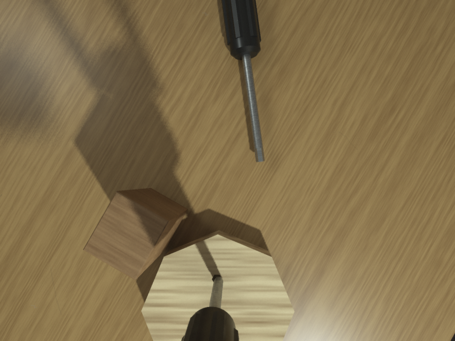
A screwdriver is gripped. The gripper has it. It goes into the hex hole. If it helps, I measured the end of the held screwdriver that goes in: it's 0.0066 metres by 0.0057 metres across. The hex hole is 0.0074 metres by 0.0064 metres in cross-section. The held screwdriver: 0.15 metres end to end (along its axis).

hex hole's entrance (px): (217, 279)
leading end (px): (218, 280)
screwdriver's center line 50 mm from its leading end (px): (215, 306)
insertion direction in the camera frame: [0.01, 0.02, 1.00]
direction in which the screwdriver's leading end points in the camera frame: [0.01, 0.02, 1.00]
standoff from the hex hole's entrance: 2 mm
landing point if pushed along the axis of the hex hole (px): (218, 280)
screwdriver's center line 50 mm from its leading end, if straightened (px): (215, 306)

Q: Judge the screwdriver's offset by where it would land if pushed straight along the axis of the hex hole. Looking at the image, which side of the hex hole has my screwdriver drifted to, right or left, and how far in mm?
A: Right, 1 mm

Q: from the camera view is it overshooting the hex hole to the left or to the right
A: to the right

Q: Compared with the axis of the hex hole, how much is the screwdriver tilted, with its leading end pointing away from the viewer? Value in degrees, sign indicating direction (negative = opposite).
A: 0
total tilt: 0°
